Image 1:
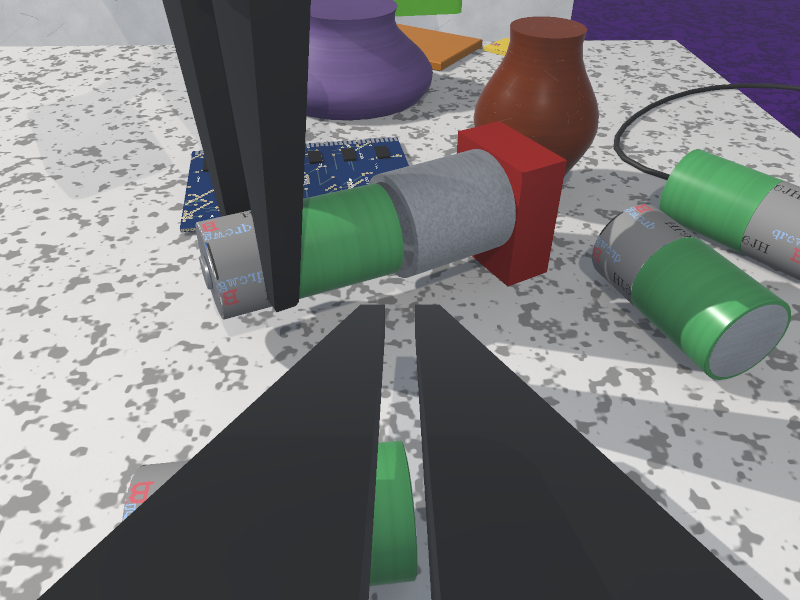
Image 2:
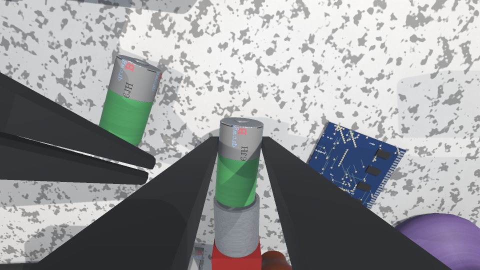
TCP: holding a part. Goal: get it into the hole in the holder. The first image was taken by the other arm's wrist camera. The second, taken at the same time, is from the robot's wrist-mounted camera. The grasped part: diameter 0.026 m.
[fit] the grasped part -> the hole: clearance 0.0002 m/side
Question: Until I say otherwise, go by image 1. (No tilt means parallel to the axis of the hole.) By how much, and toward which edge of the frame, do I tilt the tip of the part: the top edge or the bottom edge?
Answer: 2.8° toward the top edge
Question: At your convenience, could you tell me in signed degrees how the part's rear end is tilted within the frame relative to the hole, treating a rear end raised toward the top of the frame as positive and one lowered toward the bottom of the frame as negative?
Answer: +2.8°
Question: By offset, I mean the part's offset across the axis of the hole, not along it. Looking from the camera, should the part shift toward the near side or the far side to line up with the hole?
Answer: Far side
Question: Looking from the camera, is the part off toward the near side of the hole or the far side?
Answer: Near side
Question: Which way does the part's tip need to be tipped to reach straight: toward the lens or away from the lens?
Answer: Away from the lens, by 4.5°.
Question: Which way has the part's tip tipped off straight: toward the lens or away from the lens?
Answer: Toward the lens, by 4.5°.
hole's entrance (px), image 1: (390, 227)
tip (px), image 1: (385, 228)
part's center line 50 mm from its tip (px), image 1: (208, 271)
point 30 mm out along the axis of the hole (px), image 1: (293, 256)
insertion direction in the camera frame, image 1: [0.86, -0.31, 0.40]
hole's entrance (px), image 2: (236, 198)
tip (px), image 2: (234, 195)
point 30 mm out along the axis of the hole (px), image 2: (236, 156)
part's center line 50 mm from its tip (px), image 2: (242, 121)
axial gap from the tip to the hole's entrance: 2.4 mm
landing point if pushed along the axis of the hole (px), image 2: (234, 199)
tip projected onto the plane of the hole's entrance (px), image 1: (392, 226)
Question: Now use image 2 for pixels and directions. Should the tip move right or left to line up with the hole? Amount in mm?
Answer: right, 1.2 mm
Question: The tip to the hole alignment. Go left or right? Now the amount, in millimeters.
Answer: right, 1.2 mm
